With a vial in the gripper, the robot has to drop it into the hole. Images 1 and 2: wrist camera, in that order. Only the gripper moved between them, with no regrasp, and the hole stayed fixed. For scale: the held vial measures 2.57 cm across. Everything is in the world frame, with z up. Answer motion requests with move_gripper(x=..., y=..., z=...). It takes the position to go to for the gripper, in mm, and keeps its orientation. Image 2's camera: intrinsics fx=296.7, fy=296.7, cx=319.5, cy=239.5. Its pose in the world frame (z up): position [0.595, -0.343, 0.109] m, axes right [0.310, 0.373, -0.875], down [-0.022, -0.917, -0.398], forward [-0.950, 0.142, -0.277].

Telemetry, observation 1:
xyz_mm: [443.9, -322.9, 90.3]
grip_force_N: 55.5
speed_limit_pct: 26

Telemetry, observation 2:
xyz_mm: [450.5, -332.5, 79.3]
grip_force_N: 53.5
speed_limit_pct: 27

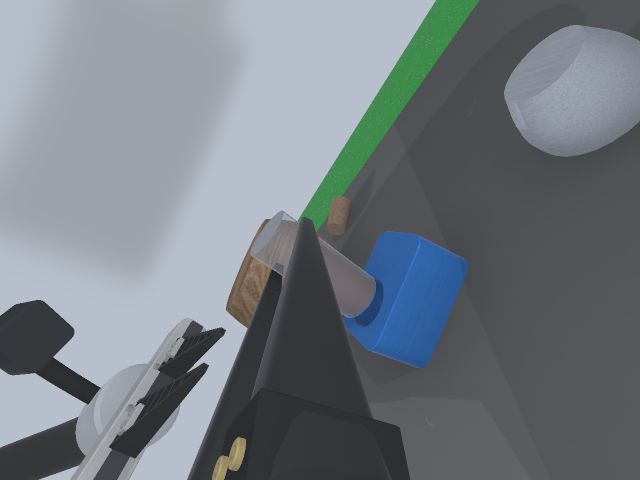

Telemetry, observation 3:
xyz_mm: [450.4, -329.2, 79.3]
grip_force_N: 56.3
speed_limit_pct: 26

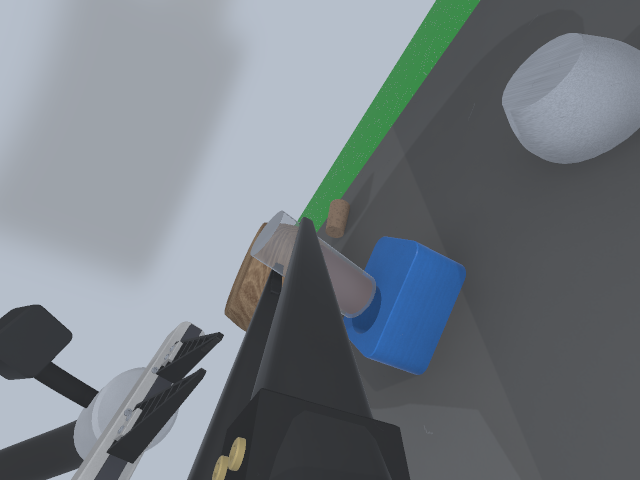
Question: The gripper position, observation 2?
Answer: [450.5, -332.5, 79.3]
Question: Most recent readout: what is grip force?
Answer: 56.3 N
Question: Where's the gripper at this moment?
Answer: [450.4, -329.2, 79.3]
